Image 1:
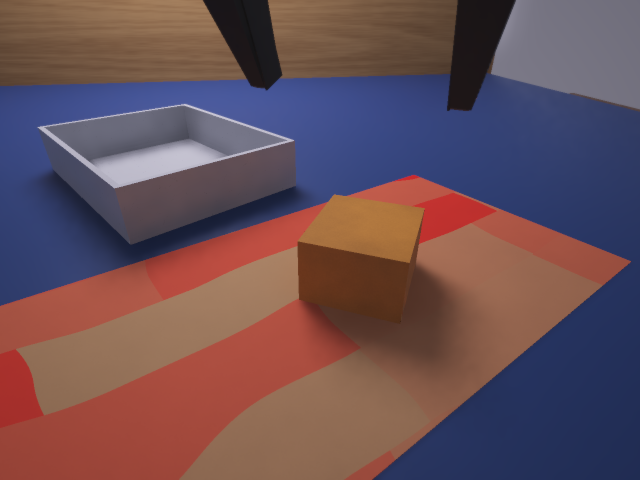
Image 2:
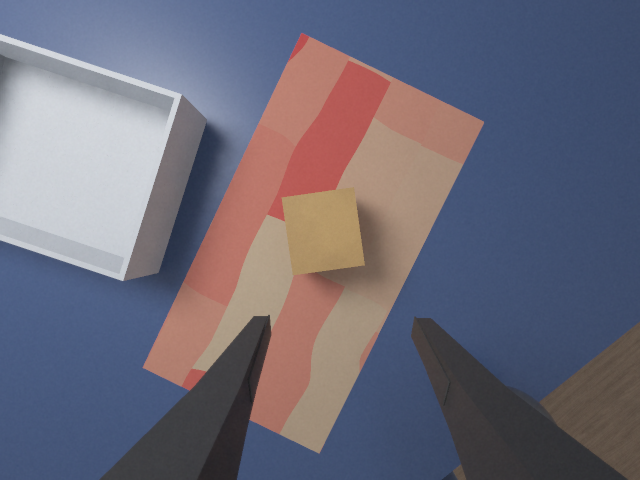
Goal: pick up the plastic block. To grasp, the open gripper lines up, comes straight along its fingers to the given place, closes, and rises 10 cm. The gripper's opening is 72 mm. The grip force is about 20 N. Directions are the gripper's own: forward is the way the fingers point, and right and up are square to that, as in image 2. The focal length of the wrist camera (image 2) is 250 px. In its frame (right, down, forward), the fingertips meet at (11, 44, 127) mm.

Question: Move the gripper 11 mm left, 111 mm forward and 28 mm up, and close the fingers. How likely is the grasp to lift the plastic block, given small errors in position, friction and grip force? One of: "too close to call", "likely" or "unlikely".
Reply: likely

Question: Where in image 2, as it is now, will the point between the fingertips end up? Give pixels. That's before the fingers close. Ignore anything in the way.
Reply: (321, 213)

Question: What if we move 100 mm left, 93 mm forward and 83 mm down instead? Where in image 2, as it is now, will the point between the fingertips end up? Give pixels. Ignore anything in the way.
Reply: (230, 328)
